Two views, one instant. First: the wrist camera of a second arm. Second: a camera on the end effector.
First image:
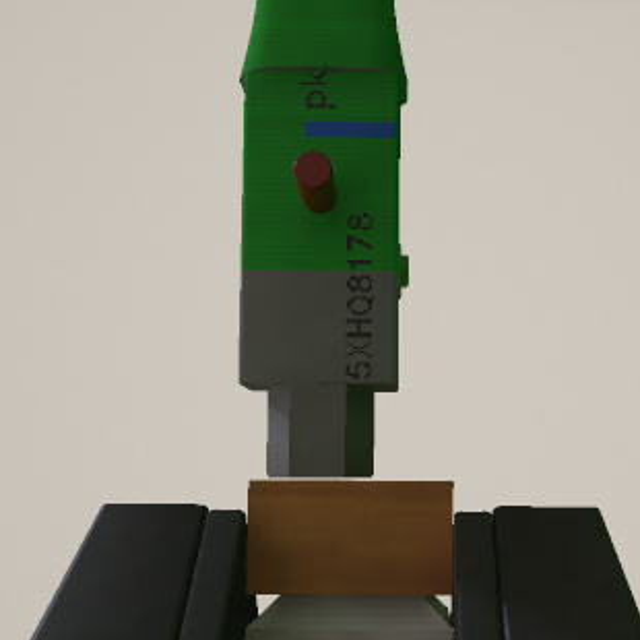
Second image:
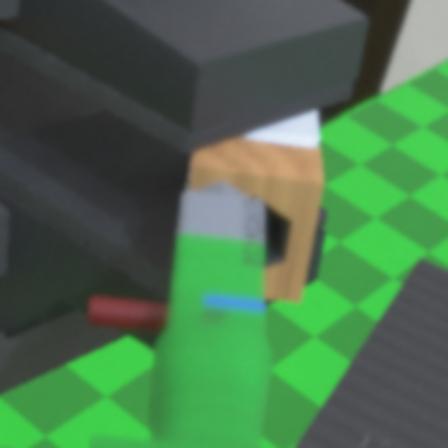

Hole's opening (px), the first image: [356, 480]
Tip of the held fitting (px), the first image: [320, 478]
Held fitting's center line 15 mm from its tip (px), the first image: [323, 224]
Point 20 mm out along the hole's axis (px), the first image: [359, 158]
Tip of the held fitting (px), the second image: [219, 212]
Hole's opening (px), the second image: [248, 236]
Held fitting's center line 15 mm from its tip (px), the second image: [213, 317]
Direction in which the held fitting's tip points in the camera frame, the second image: [0.00, -0.52, 0.86]
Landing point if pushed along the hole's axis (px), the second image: [219, 211]
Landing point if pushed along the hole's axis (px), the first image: [320, 480]
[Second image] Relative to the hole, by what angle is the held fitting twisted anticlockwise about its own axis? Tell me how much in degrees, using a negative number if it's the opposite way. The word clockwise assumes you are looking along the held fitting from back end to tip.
1
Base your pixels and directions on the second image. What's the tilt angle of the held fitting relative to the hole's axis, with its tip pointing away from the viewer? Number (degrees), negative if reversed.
0
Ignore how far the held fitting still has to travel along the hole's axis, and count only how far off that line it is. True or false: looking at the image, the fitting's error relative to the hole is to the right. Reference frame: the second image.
False
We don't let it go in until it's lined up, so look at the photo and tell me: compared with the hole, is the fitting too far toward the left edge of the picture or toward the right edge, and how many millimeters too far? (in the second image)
Toward the left edge, 2.5 mm
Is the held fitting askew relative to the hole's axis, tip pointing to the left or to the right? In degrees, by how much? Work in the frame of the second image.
0 degrees
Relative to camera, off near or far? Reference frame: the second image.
Near
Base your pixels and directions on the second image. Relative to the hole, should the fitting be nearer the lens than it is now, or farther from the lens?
Farther
